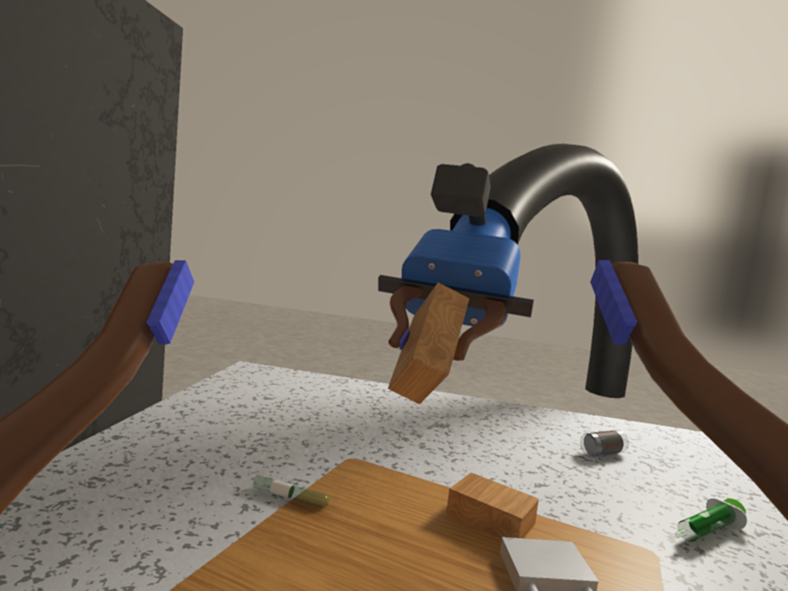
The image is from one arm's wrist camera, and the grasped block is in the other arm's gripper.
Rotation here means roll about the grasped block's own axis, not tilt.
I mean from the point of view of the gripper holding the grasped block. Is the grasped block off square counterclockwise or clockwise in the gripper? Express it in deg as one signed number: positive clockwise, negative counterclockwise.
-27
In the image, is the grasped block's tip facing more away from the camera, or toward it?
Toward
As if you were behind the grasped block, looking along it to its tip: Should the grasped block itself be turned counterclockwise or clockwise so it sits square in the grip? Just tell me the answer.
Clockwise
